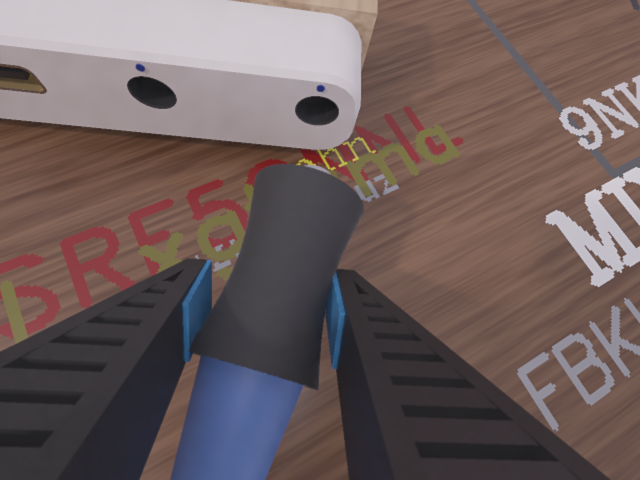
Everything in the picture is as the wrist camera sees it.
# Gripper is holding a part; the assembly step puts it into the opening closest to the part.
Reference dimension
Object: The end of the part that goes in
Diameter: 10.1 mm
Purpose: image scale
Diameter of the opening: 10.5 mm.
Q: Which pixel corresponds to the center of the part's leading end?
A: [315, 176]
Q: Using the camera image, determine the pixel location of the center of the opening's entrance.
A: [317, 111]
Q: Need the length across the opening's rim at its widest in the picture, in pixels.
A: 40
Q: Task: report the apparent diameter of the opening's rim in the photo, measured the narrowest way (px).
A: 27
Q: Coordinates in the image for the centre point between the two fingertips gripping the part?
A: [270, 288]
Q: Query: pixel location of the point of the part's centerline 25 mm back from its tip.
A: [286, 268]
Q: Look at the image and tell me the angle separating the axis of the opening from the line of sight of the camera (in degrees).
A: 51
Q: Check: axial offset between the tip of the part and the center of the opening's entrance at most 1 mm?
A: No
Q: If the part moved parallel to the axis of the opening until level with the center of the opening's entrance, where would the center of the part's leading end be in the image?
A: [319, 118]
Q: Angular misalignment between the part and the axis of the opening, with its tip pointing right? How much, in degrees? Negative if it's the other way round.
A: 13
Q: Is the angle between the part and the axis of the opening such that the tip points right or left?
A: Right
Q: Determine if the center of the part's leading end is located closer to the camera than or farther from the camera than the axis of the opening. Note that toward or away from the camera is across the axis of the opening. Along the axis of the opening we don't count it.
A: Farther
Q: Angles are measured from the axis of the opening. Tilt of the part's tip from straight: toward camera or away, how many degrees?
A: Away, 3°
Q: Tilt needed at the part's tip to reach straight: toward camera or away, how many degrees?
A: Toward, 3°
